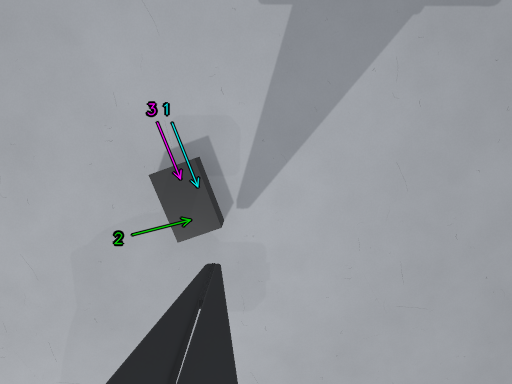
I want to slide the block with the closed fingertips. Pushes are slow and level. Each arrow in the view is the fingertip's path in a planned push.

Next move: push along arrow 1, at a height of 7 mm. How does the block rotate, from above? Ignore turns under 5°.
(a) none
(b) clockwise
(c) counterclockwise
b
